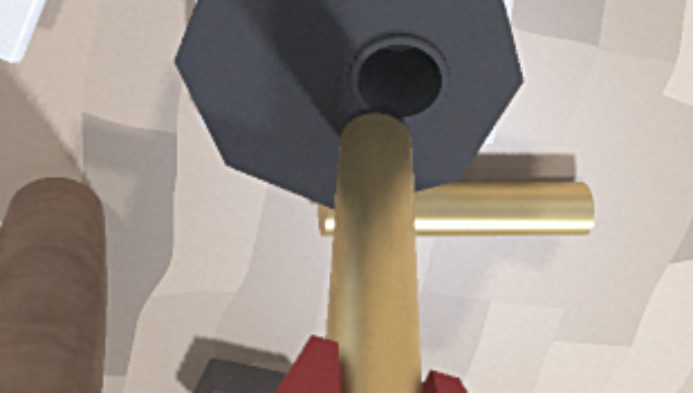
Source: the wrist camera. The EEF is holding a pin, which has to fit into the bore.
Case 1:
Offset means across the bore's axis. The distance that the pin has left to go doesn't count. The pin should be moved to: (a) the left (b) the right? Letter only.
b
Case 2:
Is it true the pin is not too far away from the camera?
No
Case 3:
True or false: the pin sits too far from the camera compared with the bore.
True
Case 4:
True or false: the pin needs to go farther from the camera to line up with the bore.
False
